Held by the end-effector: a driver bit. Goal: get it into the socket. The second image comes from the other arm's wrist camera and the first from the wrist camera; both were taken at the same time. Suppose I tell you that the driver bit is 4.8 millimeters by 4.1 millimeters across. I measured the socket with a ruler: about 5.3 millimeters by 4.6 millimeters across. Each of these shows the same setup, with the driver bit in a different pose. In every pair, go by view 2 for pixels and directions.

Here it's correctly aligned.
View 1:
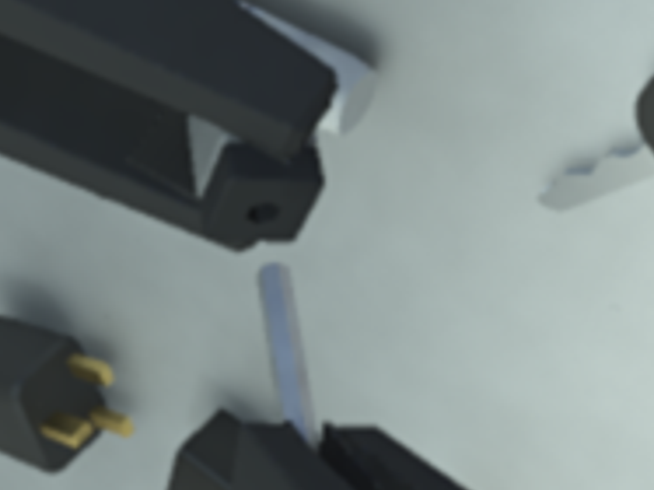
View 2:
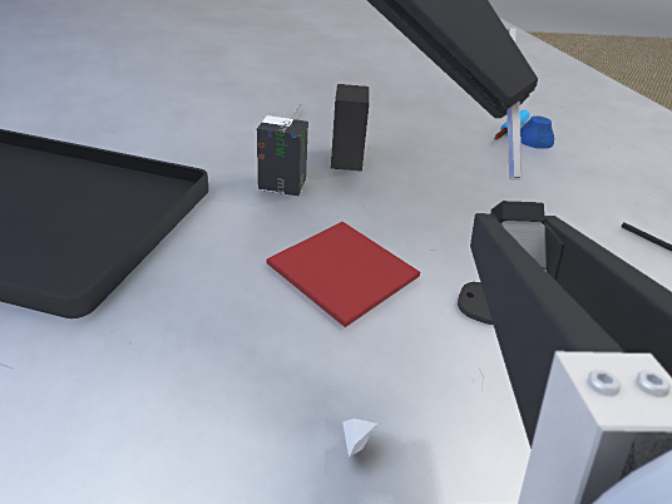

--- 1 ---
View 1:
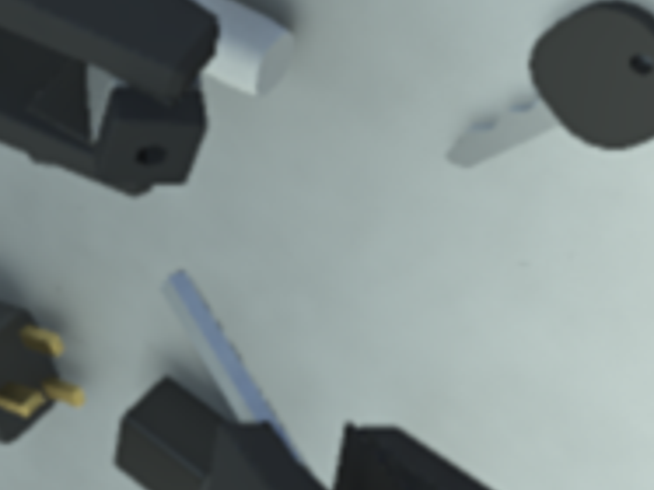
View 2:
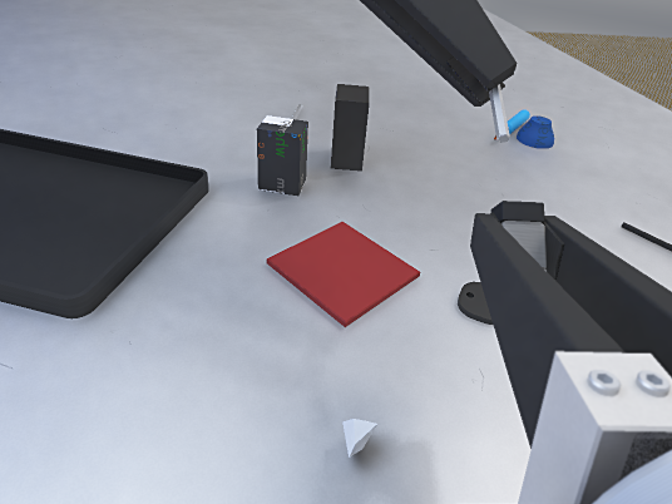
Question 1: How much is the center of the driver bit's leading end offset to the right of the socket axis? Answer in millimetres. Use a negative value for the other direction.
-4

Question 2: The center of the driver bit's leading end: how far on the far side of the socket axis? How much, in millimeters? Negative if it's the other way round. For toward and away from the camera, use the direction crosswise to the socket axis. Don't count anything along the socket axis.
-1
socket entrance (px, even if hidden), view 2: (516, 205)
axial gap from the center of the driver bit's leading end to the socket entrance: 25 mm
